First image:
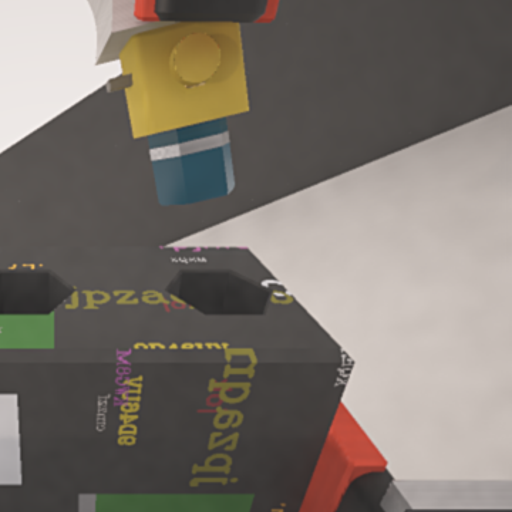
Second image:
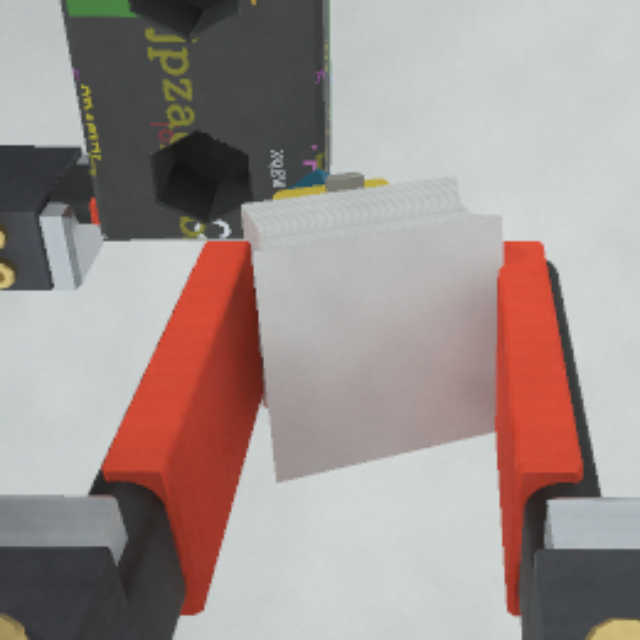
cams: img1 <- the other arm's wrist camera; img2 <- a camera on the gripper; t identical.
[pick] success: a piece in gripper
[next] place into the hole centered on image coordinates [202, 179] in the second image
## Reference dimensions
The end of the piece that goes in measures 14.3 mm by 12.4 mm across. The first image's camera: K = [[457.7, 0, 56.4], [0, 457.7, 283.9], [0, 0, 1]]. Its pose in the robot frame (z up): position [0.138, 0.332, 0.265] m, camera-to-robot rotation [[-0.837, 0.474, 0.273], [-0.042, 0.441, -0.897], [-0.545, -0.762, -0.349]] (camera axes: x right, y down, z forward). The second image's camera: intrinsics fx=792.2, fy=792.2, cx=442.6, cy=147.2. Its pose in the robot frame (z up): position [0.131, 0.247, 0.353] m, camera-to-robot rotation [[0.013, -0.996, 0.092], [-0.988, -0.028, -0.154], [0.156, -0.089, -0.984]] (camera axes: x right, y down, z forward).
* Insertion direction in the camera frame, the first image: [0.00, 0.89, 0.46]
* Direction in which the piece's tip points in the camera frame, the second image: [-0.31, -0.25, 0.92]
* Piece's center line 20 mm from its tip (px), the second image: (346, 264)
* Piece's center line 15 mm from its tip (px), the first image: (184, 113)
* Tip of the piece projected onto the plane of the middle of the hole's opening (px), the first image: (190, 245)
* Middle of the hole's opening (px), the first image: (218, 290)

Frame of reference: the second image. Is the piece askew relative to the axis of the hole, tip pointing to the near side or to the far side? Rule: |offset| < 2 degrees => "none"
Far side

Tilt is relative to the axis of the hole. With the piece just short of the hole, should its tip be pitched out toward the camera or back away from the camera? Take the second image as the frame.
Out toward the camera
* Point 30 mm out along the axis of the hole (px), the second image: (161, 301)
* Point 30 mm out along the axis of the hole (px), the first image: (256, 86)
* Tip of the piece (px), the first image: (197, 197)
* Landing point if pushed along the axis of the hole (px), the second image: (322, 179)
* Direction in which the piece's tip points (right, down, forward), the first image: [0.23, 0.94, 0.26]

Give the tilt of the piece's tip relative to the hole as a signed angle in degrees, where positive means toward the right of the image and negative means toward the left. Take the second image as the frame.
-8.6°

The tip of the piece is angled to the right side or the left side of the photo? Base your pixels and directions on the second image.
It is angled to the left side.
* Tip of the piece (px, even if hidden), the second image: (319, 212)
